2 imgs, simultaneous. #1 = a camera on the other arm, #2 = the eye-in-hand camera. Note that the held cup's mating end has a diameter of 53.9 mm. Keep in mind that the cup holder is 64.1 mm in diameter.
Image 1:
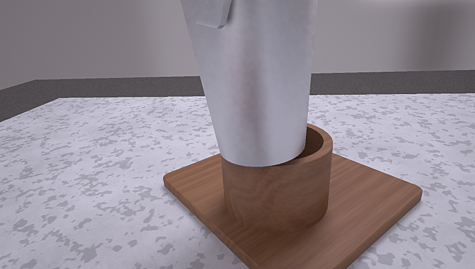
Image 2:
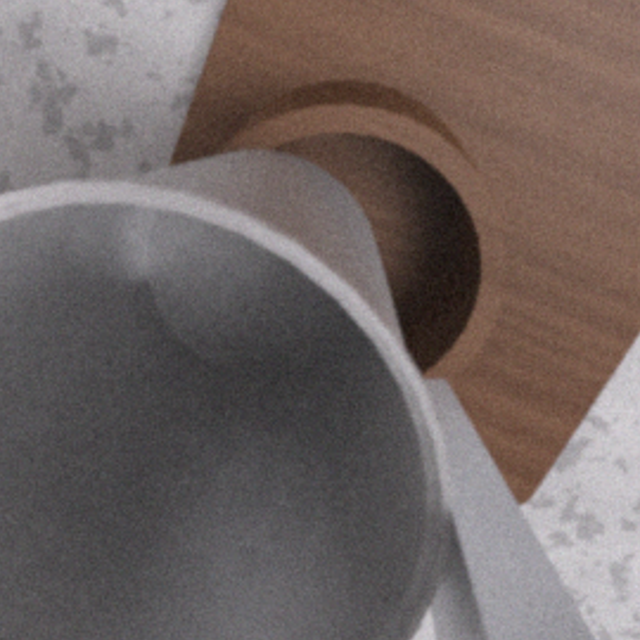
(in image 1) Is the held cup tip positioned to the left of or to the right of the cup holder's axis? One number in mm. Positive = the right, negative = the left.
-9

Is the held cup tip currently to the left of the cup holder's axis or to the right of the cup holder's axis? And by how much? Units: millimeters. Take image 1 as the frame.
left, 9 mm

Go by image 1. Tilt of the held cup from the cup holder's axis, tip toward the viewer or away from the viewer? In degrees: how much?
away, 1°

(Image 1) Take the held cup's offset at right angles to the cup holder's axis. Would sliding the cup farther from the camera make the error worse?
No
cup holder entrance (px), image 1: (275, 138)
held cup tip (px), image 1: (261, 144)
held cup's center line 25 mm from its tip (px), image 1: (258, 107)
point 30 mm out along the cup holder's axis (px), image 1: (274, 96)
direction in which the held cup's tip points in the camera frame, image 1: [0.11, 0.90, 0.41]
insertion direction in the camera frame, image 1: [0.05, 0.92, 0.40]
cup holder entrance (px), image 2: (337, 274)
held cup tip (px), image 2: (258, 269)
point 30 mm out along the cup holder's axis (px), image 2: (332, 325)
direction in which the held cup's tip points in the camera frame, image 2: [0.16, -0.33, 0.93]
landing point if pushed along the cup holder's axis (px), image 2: (260, 265)
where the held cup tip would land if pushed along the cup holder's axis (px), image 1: (261, 148)

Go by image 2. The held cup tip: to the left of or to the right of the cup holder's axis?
left

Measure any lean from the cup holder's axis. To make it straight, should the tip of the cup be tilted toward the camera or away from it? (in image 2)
The tip should be tilted 2° toward the camera.
